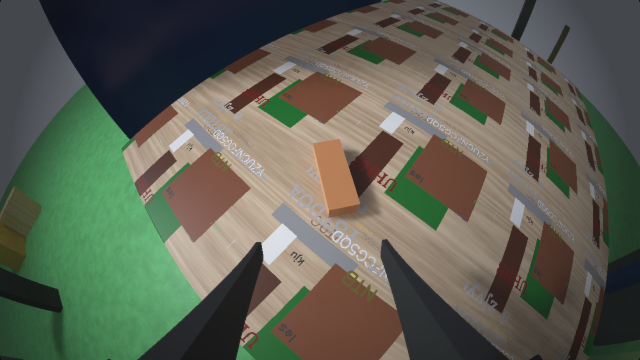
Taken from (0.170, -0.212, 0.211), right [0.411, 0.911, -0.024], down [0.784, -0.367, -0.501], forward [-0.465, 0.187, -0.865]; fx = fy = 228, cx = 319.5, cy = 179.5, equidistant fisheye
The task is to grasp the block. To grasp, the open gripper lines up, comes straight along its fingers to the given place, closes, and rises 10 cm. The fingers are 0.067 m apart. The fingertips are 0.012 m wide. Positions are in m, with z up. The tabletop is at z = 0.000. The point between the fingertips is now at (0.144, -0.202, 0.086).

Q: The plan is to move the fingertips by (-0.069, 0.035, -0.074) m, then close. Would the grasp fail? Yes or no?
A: No
